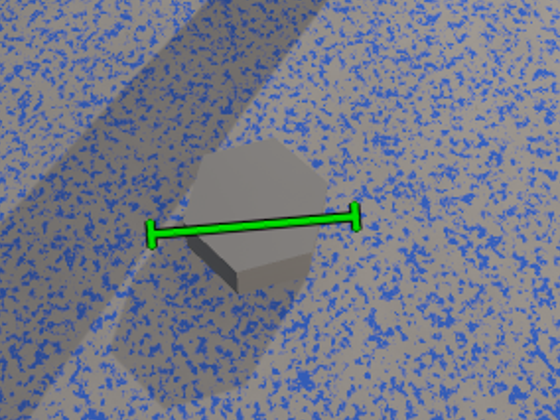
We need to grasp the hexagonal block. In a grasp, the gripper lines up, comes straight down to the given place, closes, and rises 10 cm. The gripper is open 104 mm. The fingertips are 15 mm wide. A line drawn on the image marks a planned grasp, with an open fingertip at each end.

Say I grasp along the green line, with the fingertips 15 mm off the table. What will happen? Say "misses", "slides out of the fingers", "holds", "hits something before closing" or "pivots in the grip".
holds
